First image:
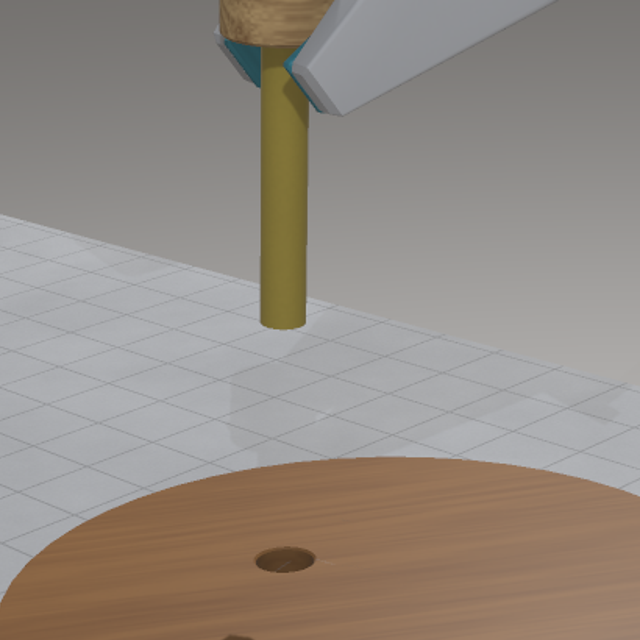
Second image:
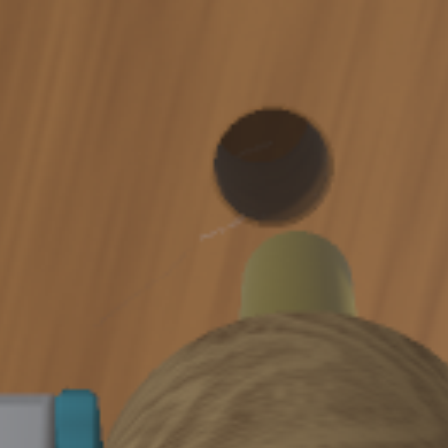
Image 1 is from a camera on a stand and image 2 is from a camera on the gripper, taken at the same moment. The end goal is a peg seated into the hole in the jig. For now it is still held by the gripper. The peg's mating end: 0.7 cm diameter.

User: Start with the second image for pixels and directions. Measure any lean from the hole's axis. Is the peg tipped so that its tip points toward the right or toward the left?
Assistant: Its tip points toward the right.

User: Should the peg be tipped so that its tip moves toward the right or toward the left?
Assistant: Its tip should move toward the left.

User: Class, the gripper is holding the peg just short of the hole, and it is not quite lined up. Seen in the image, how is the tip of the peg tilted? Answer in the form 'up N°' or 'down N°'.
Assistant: up 2°

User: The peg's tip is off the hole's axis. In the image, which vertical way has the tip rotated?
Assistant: Up
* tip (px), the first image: (283, 322)
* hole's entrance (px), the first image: (284, 559)
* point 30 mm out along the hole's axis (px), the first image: (277, 382)
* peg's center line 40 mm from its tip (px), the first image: (285, 58)
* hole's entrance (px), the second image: (271, 166)
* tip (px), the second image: (297, 284)
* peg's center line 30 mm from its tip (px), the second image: (300, 423)
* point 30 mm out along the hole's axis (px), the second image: (288, 235)
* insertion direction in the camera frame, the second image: [0.00, -0.22, 0.97]
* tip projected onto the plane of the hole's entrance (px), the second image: (273, 183)
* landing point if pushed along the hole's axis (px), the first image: (292, 557)

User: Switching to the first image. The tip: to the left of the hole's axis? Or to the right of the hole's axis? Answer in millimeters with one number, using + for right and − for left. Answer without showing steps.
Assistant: 1

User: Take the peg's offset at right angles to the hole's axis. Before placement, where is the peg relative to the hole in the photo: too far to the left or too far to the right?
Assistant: It's too far to the right.
